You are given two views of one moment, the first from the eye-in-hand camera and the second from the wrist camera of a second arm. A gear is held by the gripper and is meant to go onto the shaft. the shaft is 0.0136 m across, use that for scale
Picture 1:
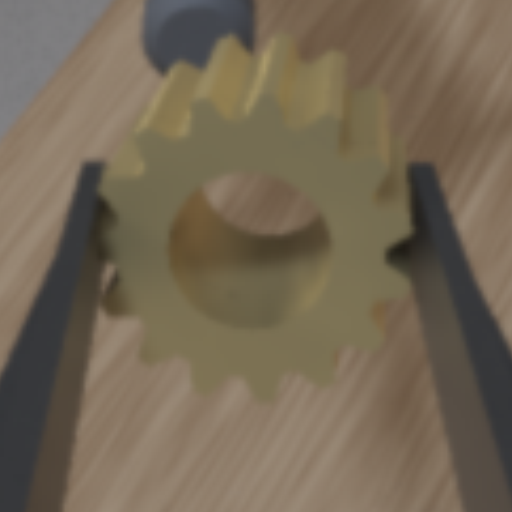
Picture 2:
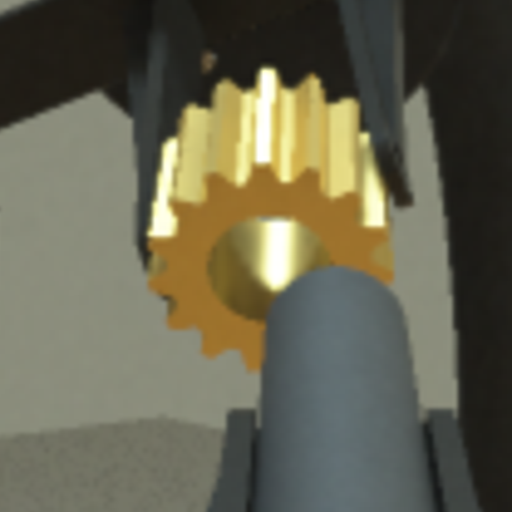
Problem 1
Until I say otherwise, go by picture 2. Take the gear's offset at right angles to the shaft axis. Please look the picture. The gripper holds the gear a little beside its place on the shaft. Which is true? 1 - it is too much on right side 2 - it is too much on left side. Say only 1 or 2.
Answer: 2
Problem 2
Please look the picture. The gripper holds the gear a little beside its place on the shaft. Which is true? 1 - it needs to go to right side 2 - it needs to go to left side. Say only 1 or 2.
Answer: 1
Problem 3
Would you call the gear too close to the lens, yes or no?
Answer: No
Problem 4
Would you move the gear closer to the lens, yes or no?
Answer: Yes
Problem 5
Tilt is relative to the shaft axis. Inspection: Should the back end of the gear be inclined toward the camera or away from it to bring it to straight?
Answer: The back end should be inclined 13.2° away from the camera.
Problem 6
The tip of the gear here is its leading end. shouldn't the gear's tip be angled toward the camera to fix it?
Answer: yes
